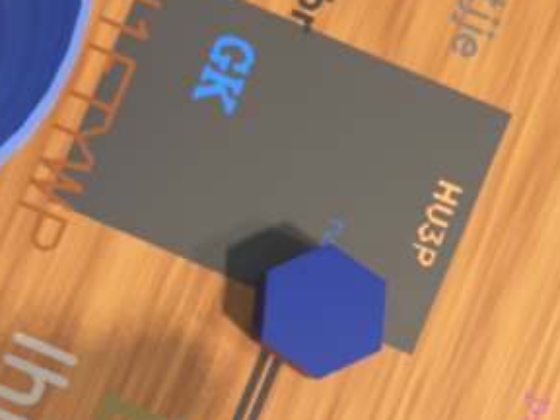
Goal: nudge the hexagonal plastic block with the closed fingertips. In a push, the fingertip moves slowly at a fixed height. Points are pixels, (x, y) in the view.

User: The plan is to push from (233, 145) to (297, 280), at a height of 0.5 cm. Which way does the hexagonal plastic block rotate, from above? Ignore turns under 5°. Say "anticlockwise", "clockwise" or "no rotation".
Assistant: no rotation
